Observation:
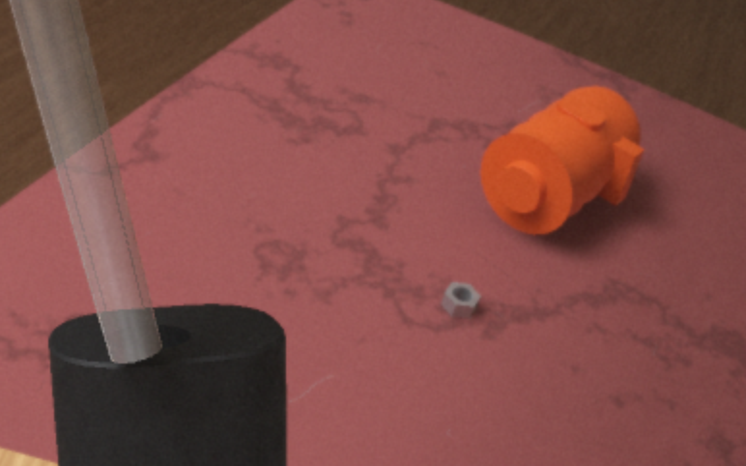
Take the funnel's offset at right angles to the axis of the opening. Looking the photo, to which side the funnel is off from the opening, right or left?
Left
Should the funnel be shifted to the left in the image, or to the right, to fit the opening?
It should be shifted to the right.
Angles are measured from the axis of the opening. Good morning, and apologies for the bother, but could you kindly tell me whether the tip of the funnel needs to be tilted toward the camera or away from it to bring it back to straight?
Toward
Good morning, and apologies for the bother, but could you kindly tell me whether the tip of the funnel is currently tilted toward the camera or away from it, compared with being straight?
Away
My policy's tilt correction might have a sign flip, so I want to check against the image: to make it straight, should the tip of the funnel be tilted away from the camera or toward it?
The tip should be tilted toward the camera.
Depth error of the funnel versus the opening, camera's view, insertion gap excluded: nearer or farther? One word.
nearer
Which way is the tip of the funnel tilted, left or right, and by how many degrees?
Right, 11 degrees
